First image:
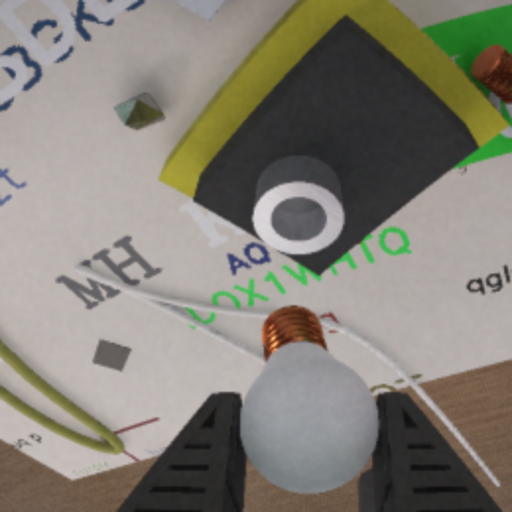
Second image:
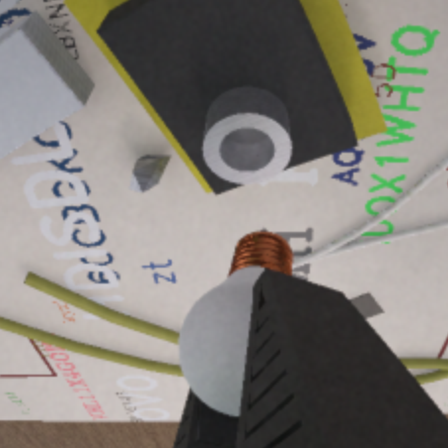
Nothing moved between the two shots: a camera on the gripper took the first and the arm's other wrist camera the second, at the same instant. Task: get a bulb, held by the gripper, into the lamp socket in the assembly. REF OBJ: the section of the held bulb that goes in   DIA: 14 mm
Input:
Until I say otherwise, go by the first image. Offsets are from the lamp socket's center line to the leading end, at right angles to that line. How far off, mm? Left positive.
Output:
2 mm
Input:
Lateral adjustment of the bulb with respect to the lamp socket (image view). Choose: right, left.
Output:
Right
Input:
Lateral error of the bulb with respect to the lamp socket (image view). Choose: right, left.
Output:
Left
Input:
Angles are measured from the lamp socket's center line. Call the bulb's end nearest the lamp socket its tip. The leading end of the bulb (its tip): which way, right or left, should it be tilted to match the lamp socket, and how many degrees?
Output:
Right, 7°
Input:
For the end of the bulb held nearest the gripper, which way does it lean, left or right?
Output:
right
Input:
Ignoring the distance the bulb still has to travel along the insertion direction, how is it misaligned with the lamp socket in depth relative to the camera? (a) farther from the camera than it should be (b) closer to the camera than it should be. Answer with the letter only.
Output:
a
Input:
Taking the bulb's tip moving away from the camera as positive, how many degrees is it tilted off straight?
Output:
12°
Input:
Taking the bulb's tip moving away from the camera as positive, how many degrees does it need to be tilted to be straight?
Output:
-12°
